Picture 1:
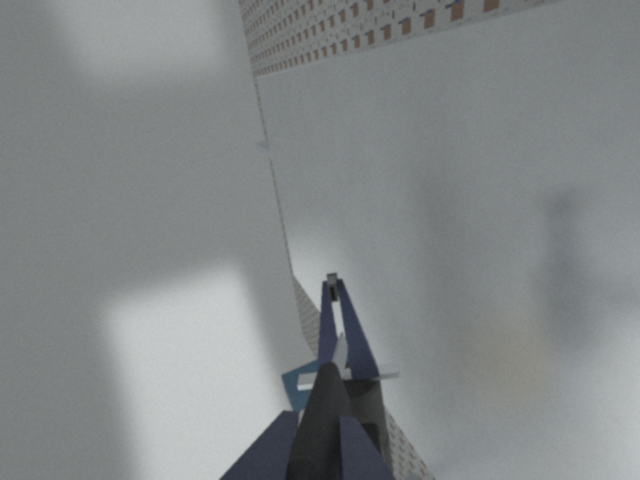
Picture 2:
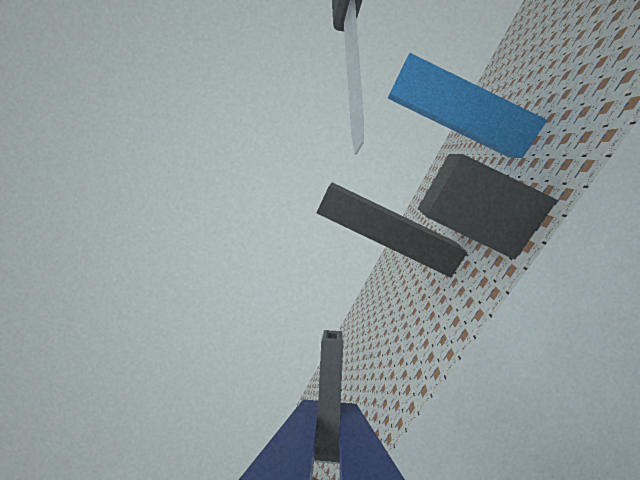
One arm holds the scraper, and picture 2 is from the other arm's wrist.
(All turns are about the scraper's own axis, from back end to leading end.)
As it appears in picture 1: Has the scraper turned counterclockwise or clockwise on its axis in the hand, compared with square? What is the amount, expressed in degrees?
Counterclockwise, 25.1°
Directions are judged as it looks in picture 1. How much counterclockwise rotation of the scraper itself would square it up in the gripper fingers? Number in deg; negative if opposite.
-25.1
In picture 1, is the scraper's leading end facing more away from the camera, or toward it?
Away
